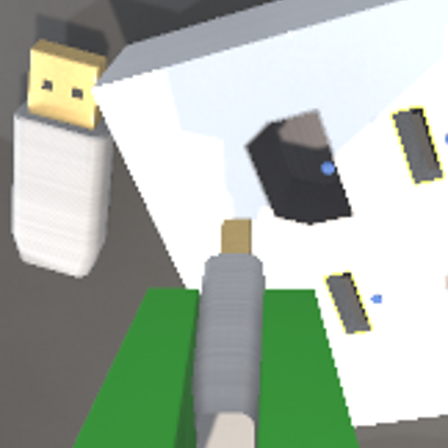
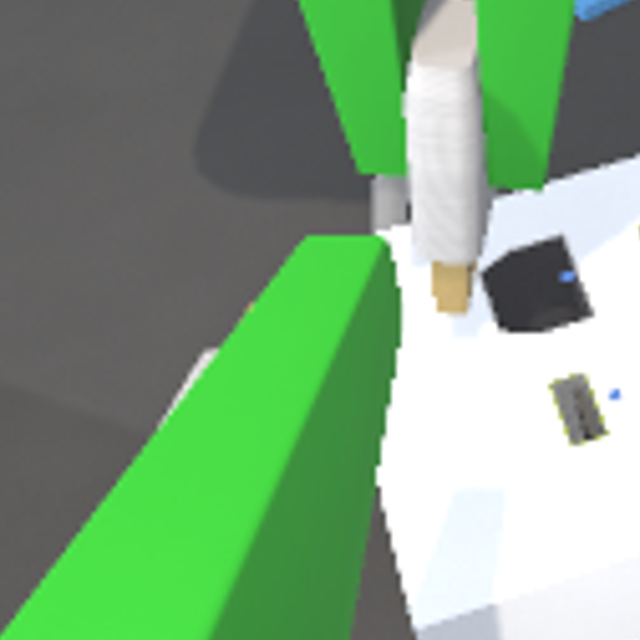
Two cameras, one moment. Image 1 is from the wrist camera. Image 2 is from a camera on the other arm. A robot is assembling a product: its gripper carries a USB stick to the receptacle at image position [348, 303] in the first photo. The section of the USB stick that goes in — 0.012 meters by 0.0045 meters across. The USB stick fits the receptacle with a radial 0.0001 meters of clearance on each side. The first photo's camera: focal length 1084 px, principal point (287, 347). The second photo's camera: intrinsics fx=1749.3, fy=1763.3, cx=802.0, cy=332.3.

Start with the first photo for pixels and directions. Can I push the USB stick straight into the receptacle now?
Not yet. Swing the USB stick's back end 13° left, pivoting on its tip. Twist it 21° counterclockwise, as seen from its back end. Shift the USB stick 20.1 mm right and 9.9 mm farther from the camera. Then push it straight in.
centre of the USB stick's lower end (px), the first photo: (238, 248)
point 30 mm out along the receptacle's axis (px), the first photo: (314, 419)
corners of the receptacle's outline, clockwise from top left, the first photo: (323, 276), (350, 271), (372, 330), (346, 334)
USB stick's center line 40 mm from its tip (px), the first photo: (227, 433)
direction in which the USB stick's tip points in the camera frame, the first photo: [0.00, -0.66, 0.75]
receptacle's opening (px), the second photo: (578, 408)
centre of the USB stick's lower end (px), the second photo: (457, 282)
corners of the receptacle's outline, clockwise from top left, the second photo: (550, 383), (583, 372), (607, 434), (572, 446)
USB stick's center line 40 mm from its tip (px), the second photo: (449, 51)
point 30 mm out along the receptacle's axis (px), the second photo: (533, 239)
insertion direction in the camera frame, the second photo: [0.09, 0.71, 0.70]
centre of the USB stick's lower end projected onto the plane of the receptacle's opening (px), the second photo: (473, 334)
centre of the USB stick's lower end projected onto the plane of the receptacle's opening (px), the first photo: (252, 216)

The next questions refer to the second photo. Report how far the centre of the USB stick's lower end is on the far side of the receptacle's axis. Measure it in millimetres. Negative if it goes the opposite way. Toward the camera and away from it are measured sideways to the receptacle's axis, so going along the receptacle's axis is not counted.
19.6
